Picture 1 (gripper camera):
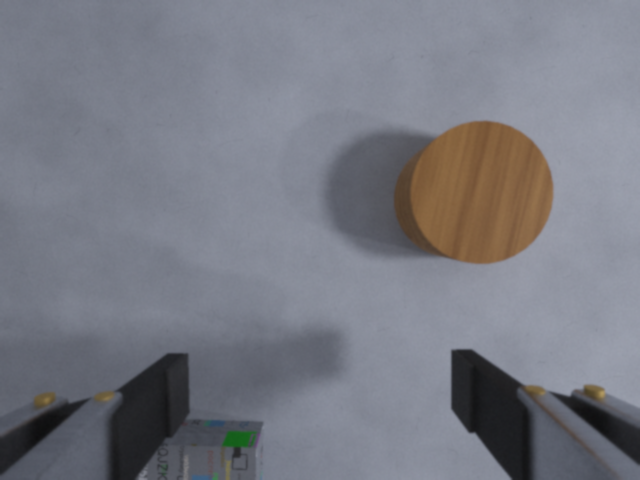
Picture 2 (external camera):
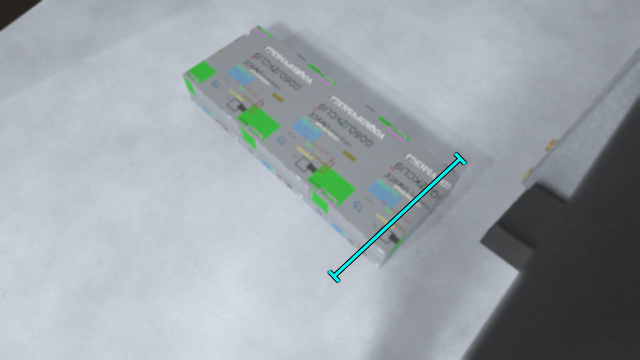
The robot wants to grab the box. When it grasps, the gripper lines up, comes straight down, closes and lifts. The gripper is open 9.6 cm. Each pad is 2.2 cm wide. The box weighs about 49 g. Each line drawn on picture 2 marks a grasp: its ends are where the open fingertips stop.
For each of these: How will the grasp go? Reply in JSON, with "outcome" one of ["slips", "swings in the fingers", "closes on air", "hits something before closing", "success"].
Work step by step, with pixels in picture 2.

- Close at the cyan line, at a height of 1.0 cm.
Open fingertips: (333, 276) and (460, 158)
Way in: clear.
The fingers overlap it by 1.2 cm from their tips.
Width at the pads: 5.7 cm
Once gripped, the pads press on it head-on.
Weight: about 49 g
Center of mass: (312, 133), 6.8 cm horizontally from the middle of where it's gripped
The pads can hold that.
Answer: {"outcome": "success"}
